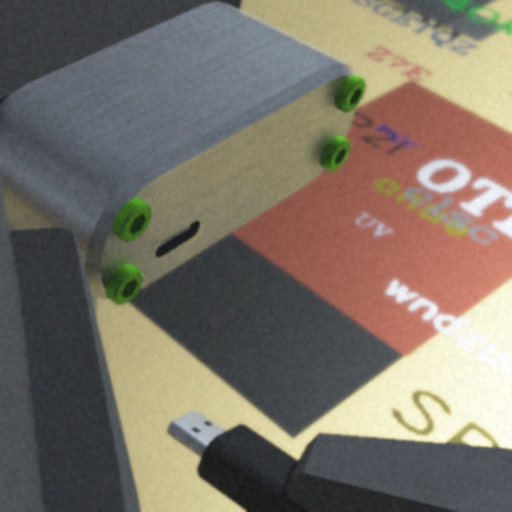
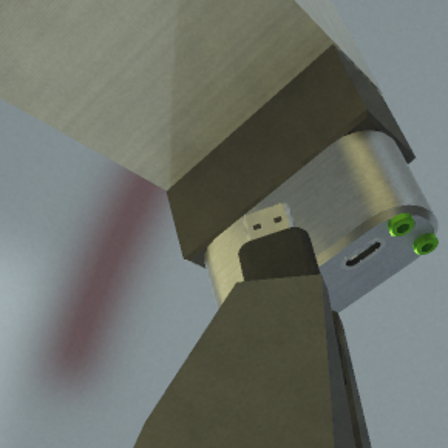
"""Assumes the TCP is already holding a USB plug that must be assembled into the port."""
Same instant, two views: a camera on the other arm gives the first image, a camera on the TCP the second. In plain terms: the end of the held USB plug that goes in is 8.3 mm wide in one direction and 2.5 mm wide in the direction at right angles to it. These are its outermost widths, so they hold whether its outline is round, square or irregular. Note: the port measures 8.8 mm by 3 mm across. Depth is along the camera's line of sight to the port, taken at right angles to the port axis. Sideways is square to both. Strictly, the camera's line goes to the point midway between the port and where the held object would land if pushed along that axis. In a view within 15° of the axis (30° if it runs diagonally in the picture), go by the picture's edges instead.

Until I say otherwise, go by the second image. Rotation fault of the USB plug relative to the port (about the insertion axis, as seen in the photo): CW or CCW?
CW
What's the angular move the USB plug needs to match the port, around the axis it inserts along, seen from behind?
23.6 degrees counterclockwise
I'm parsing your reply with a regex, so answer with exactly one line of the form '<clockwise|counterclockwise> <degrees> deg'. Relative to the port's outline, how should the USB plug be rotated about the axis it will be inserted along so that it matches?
counterclockwise 23.6 deg
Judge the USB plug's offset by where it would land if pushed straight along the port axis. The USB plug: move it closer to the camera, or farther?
Farther
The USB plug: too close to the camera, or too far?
Too close
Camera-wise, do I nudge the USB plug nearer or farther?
farther
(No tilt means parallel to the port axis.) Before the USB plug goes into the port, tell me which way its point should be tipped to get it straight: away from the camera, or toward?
Away
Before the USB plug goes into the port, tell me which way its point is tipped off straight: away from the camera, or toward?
Toward
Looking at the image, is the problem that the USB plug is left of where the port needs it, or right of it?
It's left of it.
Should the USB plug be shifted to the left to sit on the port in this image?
No
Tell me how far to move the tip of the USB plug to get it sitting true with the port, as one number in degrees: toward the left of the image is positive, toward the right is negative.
4.5°
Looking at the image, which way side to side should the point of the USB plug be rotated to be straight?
Left
